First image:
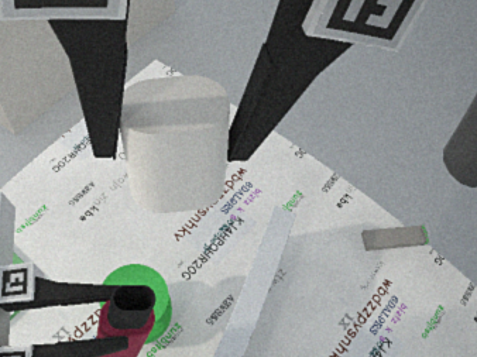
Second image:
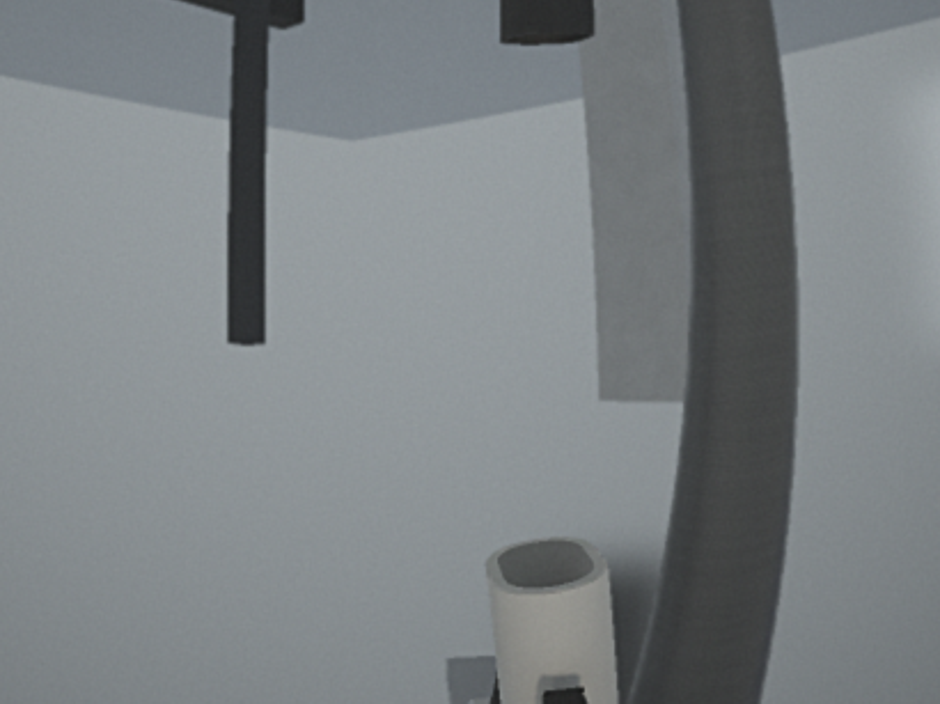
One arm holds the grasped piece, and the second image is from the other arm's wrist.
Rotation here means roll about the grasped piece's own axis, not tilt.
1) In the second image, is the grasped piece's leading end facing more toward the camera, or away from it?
Toward
